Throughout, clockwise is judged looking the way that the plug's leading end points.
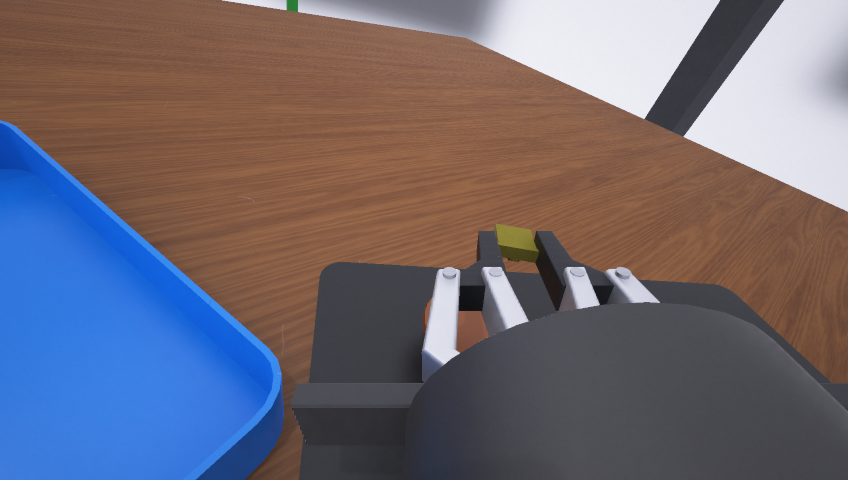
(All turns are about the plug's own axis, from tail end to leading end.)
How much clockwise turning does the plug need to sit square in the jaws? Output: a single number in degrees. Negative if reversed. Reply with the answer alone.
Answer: -8
